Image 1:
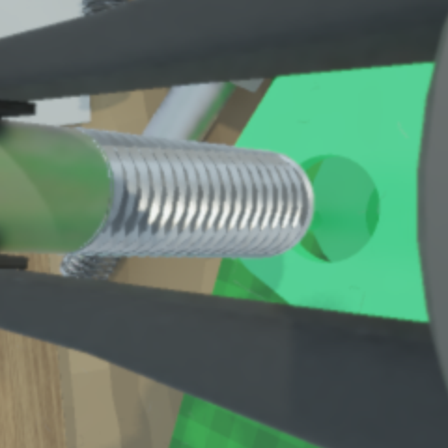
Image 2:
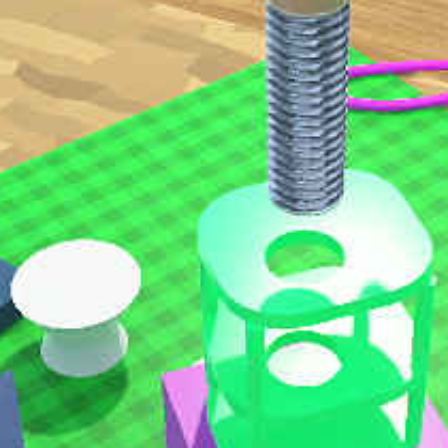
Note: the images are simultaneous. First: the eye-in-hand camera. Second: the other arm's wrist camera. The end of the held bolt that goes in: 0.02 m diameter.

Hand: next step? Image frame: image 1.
It's lined up and straight, so slide it straight in.
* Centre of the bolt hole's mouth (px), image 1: [326, 208]
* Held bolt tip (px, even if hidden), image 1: [266, 205]
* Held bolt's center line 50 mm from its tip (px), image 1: [94, 192]
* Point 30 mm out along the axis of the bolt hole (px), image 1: [241, 202]
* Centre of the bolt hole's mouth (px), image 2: [304, 256]
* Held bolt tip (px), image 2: [305, 193]
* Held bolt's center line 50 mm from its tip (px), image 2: [307, 24]
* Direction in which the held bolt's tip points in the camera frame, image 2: [-0.01, 0.81, 0.58]
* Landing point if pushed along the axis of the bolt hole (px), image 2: [305, 256]
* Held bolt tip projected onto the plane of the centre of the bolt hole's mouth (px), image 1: [326, 209]
